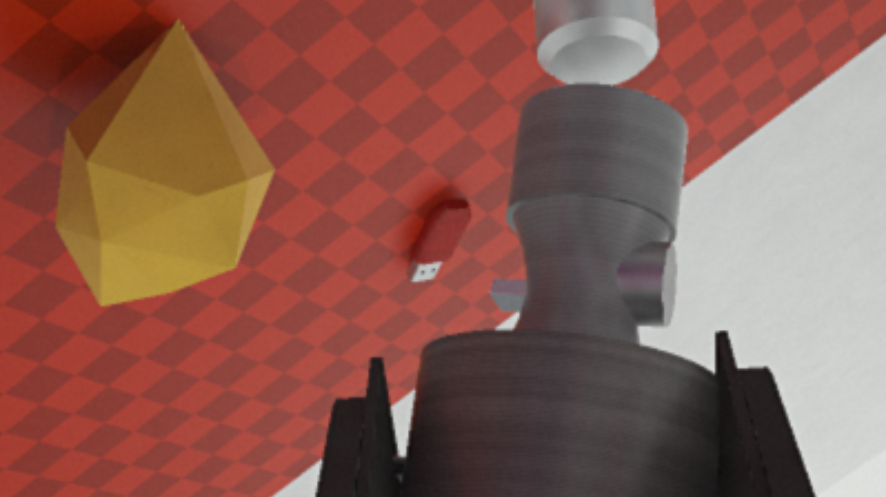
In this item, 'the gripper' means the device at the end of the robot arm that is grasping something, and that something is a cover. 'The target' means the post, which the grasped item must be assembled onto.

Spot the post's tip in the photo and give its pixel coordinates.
(598, 62)
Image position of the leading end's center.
(603, 122)
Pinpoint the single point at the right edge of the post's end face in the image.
(646, 57)
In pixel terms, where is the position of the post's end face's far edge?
(600, 87)
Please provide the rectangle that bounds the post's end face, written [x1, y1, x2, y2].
[550, 35, 646, 87]
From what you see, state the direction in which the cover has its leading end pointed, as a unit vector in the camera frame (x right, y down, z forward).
[0.12, -0.97, 0.20]
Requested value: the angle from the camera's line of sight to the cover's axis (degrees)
64.8
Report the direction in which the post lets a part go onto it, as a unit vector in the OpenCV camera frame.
[-0.07, -0.96, 0.26]
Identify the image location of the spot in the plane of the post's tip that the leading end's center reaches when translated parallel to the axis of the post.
(599, 70)
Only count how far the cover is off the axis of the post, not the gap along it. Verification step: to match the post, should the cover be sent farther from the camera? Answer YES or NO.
NO
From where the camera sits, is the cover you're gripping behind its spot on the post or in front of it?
Behind
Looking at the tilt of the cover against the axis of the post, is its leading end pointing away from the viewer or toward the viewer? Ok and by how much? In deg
2.7° toward
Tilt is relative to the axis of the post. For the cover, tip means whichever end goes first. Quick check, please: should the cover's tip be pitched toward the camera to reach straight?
No
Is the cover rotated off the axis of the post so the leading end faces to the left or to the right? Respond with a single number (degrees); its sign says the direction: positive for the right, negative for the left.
+11.3
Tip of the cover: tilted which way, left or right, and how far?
11.3° to the right
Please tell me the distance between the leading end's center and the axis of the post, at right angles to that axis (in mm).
1.5
